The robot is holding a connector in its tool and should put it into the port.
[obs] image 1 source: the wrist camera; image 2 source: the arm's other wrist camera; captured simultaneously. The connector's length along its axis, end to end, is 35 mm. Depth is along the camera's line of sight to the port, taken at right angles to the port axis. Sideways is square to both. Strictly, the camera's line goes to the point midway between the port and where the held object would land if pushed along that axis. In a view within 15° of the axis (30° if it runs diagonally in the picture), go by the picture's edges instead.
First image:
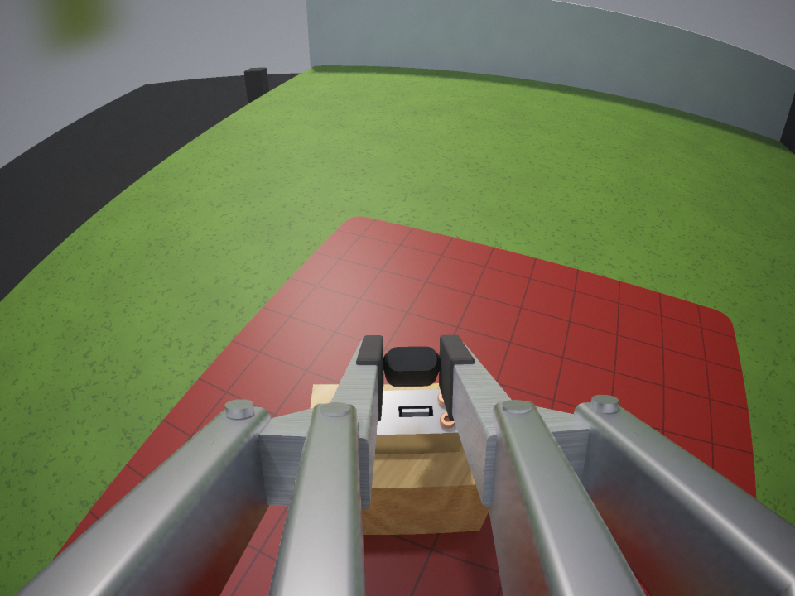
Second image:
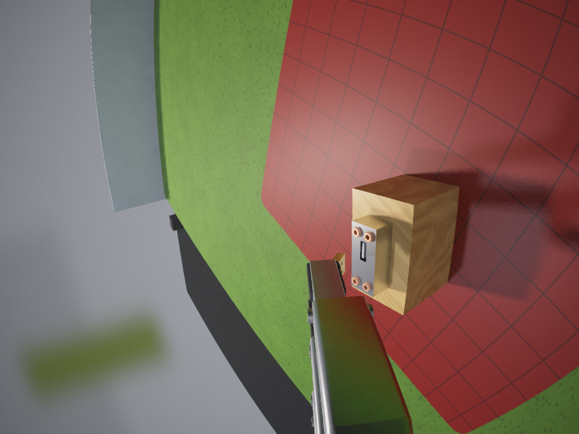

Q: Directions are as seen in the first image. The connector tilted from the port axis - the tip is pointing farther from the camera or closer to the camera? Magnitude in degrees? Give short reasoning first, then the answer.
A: Tip at (410, 380)
30 mm back along its center line: (411, 362)
If it were straight, that would be at (413, 315)
The difference has a component of 37.7 px closer to the camera
At about 2.58 px/mm, that's 37.7 / 2.58 = 14.6 mm
Its rear end leans asin(14.6 / 30) = 29° that way, so its tip points farther from the camera
Answer: 29° farther
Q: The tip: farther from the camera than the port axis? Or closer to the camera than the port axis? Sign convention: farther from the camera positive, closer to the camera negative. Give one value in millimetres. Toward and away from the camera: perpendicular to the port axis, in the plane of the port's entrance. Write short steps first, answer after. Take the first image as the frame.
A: The first image: tip at (410, 380), port at (415, 411)
The second image: tip at (341, 261), port at (363, 251)
Let g be the gap along the axis, d the offset away from the first image's camera, and s the offset to the right in the first image
s ≈ -2.3 mm
In the first image it looks 10.3 mm out along the axis: 0.57 g + 0.82 d + 0.01 s = 10.3
In the second image it looks 0.4 mm across the axis (down is positive): -0.65 d - 0.76 s = 0.4
Solving: g = 15.1 mm, d = 2.1 mm
Answer: 2.1
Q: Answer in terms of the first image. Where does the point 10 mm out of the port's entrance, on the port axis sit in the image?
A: (416, 394)
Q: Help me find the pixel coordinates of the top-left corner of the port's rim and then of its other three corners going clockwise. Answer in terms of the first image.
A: (398, 406), (432, 405), (433, 416), (398, 417)
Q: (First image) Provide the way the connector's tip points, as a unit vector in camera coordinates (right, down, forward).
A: [0.02, 0.34, 0.94]
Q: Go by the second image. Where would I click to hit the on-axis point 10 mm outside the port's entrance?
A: (350, 257)
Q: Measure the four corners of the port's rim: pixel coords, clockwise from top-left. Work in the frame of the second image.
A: (360, 240), (366, 243), (365, 262), (360, 259)
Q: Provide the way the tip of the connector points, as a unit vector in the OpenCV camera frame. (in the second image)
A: [0.45, -0.36, 0.82]
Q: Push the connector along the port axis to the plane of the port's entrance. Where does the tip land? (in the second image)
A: (360, 253)
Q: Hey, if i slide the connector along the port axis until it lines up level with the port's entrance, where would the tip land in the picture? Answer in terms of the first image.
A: (409, 406)
